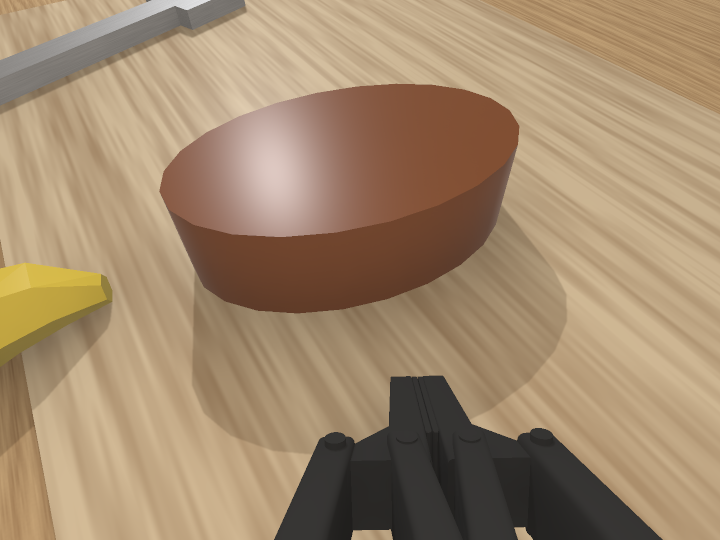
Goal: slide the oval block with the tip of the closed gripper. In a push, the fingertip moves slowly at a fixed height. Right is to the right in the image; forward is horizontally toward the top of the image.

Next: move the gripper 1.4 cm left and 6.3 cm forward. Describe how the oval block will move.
It slides along with almost no turn.

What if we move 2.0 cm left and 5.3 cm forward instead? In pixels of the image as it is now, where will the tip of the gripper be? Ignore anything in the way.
[350, 266]

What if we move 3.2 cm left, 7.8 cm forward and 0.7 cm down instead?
[324, 230]
